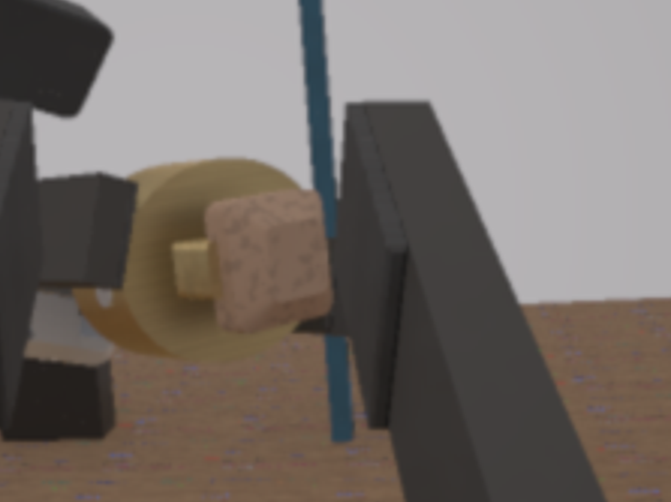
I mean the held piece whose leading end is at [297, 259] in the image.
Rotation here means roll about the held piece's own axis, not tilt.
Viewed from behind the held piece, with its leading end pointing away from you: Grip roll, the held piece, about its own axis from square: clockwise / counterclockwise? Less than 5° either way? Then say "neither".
Clockwise
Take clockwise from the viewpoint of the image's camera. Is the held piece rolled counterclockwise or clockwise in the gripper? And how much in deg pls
Counterclockwise, 19°
